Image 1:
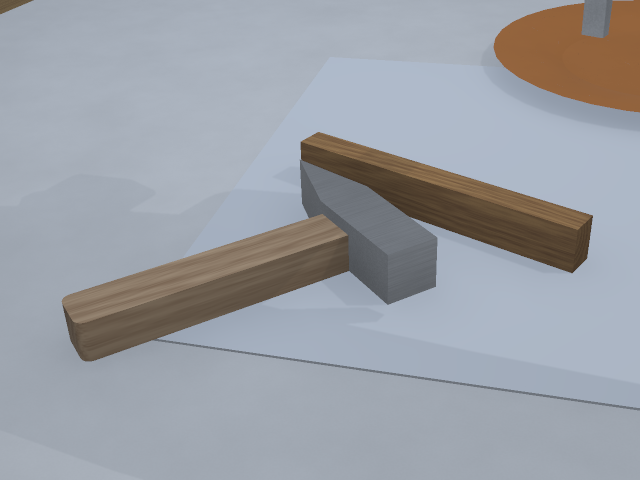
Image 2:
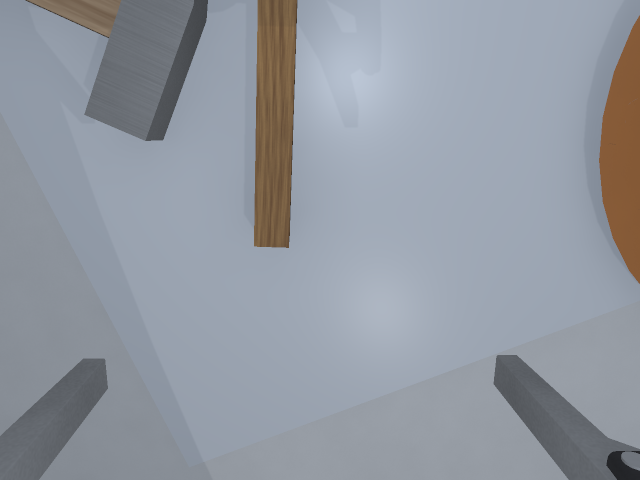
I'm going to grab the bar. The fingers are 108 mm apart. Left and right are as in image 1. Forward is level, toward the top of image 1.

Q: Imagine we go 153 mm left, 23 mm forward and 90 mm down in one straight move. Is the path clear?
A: Yes.
